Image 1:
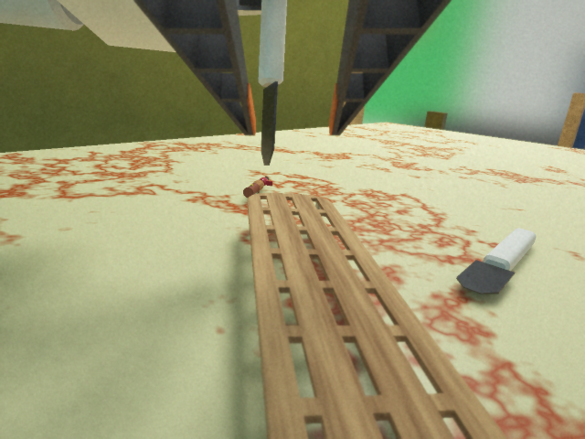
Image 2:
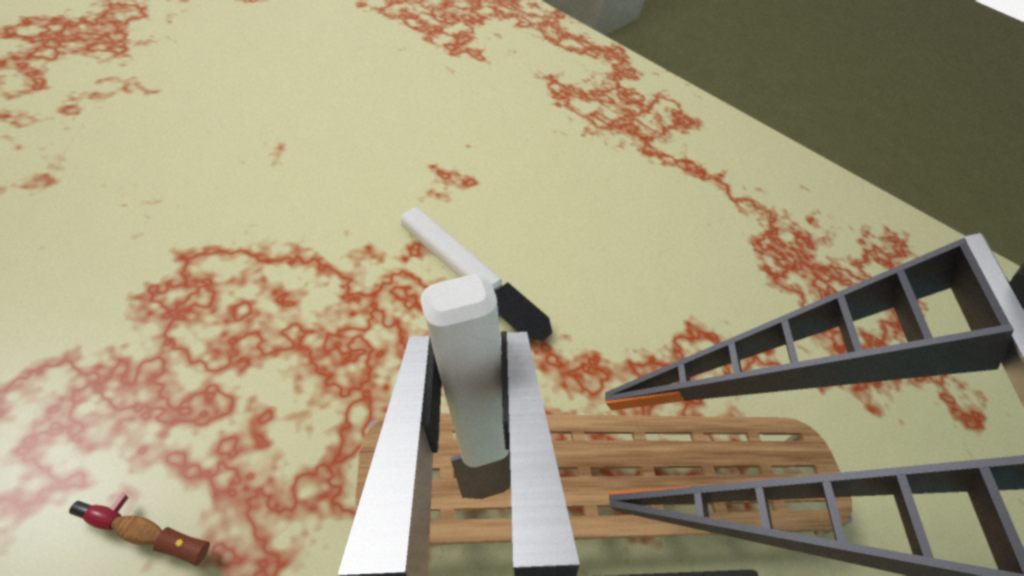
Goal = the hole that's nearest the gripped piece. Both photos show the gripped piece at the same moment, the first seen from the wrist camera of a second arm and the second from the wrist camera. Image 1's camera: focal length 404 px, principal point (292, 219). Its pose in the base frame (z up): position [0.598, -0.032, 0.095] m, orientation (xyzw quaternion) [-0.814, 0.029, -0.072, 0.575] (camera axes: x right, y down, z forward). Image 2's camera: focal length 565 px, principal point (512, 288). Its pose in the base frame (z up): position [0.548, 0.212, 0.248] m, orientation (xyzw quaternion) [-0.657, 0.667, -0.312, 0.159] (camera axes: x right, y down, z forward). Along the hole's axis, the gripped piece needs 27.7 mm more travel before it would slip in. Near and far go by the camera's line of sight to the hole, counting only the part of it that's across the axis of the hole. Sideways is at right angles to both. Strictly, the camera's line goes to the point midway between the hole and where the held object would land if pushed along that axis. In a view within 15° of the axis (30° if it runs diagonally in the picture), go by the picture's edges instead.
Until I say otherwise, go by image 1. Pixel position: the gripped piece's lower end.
(266, 165)
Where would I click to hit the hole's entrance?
(268, 217)
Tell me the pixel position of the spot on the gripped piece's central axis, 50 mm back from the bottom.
(271, 65)
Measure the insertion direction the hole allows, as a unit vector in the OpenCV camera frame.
[-0.08, 0.94, 0.33]
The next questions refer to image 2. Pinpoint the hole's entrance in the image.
(484, 513)
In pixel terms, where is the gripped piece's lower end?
(492, 494)
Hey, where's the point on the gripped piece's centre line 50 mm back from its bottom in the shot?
(482, 435)
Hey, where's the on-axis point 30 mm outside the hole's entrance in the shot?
(498, 485)
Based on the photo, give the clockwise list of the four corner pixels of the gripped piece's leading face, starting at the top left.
(481, 497), (503, 490), (504, 492), (481, 499)
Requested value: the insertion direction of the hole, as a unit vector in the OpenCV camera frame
[-0.20, 0.63, 0.75]
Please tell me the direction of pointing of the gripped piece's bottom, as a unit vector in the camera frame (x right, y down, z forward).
[0.03, 0.62, 0.78]
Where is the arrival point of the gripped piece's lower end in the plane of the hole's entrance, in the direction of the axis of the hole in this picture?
(480, 519)
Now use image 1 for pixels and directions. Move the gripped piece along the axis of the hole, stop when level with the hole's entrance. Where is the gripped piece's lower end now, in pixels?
(263, 216)
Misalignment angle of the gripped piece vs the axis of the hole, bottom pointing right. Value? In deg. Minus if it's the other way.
1
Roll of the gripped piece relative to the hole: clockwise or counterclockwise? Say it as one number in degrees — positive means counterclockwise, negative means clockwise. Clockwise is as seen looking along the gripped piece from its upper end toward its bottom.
12
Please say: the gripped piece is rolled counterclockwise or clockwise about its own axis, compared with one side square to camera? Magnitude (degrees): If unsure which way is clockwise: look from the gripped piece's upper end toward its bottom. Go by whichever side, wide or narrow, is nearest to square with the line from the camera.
counterclockwise, 17°
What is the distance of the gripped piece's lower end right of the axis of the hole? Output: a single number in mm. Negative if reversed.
-3
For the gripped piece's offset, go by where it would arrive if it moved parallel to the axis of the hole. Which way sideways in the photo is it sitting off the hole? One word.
left
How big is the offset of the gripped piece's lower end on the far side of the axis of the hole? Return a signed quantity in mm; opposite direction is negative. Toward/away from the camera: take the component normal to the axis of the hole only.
2
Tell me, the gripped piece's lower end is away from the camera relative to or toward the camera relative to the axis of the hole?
away
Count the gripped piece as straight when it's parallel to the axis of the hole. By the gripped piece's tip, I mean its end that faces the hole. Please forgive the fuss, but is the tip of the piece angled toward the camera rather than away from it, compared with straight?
Yes
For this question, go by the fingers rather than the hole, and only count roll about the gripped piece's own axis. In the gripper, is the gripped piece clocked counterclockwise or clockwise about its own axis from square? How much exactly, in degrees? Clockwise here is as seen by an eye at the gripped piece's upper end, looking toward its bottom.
counterclockwise, 15°
